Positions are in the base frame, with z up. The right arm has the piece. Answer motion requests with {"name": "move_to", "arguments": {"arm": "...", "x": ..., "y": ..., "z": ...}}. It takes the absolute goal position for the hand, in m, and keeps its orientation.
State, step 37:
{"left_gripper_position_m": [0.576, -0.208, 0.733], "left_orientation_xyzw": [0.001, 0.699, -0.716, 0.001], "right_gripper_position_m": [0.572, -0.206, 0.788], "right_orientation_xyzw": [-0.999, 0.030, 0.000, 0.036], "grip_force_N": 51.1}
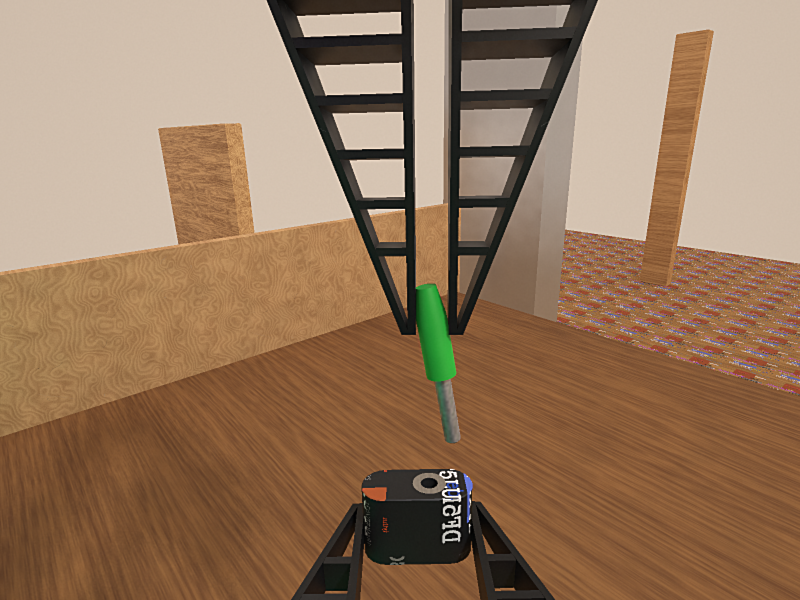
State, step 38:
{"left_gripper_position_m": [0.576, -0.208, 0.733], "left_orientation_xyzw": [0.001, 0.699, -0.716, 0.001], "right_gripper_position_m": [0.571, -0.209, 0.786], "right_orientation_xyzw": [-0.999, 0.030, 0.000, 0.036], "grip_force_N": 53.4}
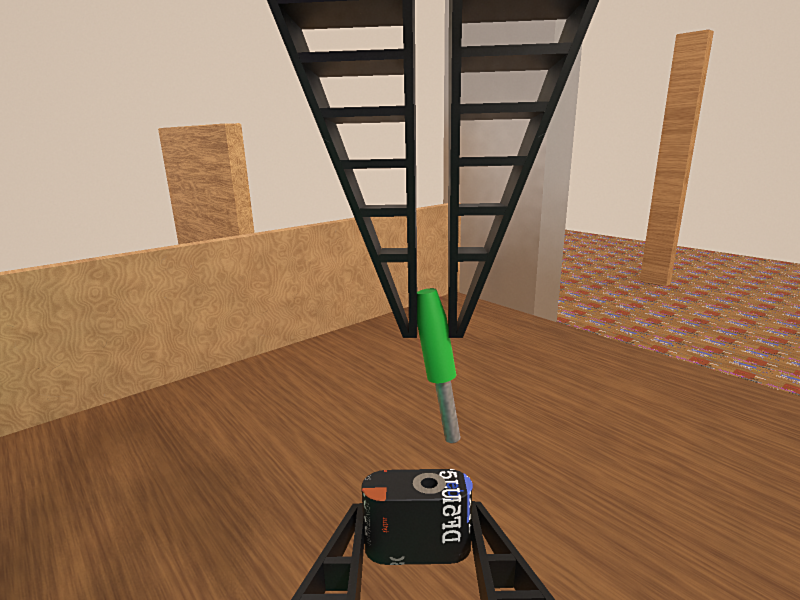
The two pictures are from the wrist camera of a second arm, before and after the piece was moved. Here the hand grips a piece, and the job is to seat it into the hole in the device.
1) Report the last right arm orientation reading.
[-0.999, 0.030, 0.000, 0.036]
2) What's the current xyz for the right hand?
[0.571, -0.209, 0.786]
